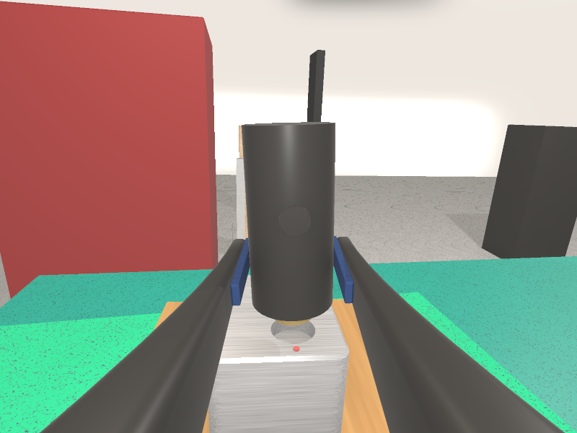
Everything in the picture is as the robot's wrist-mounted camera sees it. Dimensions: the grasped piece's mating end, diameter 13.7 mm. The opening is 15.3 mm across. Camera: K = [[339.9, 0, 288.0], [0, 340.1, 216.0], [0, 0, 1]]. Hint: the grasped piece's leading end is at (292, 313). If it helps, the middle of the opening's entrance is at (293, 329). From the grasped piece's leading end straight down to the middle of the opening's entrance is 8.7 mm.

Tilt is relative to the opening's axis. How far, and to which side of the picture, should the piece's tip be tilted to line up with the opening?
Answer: 3° to the left
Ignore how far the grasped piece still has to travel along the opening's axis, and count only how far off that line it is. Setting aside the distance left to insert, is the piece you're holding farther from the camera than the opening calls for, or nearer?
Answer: Nearer
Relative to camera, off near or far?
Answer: Near
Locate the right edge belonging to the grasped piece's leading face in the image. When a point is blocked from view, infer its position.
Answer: (312, 313)
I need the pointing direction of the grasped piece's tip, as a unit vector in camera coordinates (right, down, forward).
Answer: [0.02, 0.96, 0.29]
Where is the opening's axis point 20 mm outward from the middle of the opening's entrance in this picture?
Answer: (295, 276)
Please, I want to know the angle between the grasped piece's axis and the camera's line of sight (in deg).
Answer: 57
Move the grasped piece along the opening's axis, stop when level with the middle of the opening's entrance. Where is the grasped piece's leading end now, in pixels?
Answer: (291, 336)
